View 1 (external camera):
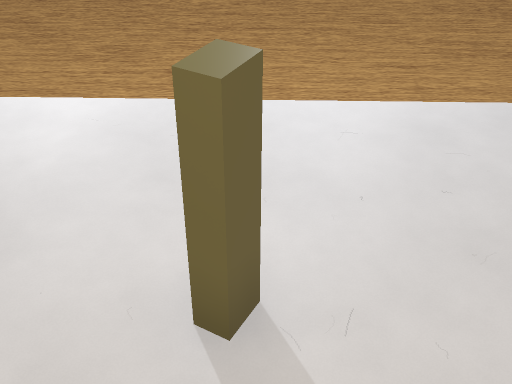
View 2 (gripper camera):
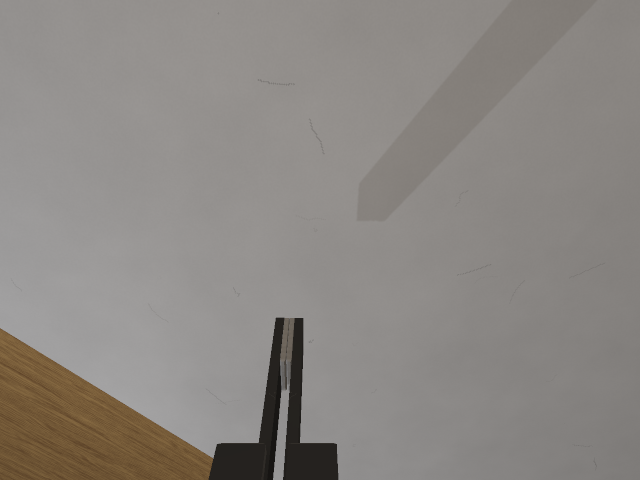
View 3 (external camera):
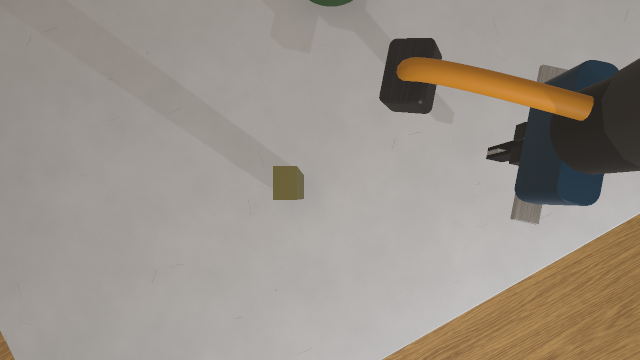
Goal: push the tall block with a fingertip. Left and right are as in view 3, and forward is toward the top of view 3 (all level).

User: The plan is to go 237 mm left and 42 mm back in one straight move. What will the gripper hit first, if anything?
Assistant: The tall block
